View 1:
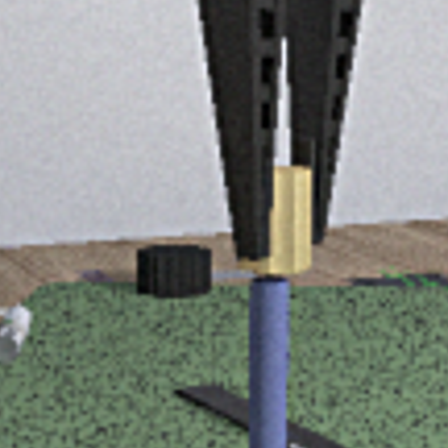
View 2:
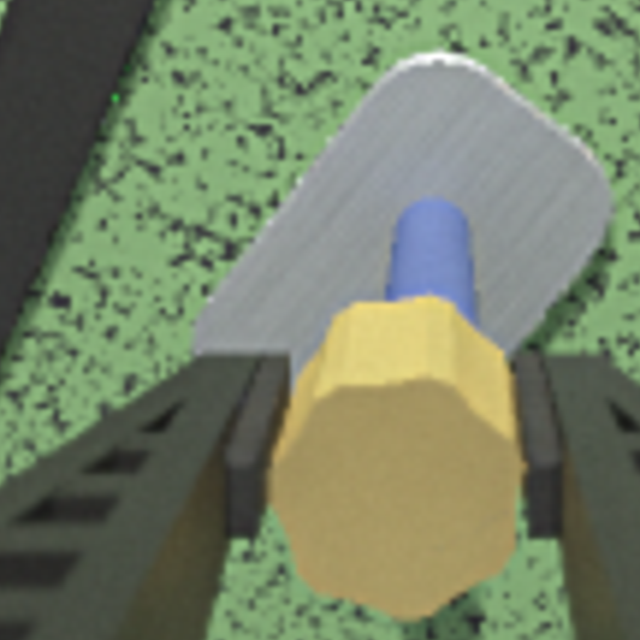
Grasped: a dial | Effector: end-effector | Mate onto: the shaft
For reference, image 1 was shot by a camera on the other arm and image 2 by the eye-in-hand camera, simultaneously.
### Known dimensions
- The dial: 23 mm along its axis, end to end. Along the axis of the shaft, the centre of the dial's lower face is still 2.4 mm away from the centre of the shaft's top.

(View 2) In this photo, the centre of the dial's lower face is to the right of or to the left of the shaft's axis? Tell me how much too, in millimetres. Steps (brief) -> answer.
Leading end at x=405, y=396, shaft at x=428, y=387
Gap along the axis ≈ 2.4 mm
Pushed straight on, it lands at x=405, y=388
Its miss has a component of 22.4 px to the left
Scale that way ≈ 12.48 px/mm
Offset = 22.4 / 12.48 = 1.8 mm
So: 1.8 mm left

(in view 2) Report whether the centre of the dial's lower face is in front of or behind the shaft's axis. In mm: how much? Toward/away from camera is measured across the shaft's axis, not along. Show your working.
View 2: leading end at x=405, y=396, shaft at x=428, y=387
View 1: leading end at x=273, y=268, shaft at x=269, y=279
Let g be the gap along the axis, d the offset away from view 2's camera, and s the offset to the right in view 2
s ≈ -1.8 mm
In view 2 it looks 0.8 mm out along the axis: 0.28 g + 0.96 d + 0.02 s = 0.8
In view 1 it looks 2.7 mm out along the axis: 0.98 g + 0.12 d - 0.17 s = 2.7
Solving: g = 2.4 mm, d = 0.2 mm
So: 0.2 mm behind

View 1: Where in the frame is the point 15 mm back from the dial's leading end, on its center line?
x=273, y=203

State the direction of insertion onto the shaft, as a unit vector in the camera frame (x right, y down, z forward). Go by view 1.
[0.00, 0.98, 0.17]

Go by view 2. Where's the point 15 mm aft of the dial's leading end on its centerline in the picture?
x=400, y=458

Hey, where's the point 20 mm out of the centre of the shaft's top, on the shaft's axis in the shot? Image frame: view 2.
x=425, y=469

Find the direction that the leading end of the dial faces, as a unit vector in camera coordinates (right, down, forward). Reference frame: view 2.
[0.00, -0.18, 0.98]

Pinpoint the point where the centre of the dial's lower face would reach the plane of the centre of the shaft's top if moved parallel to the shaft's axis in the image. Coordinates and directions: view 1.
x=273, y=278
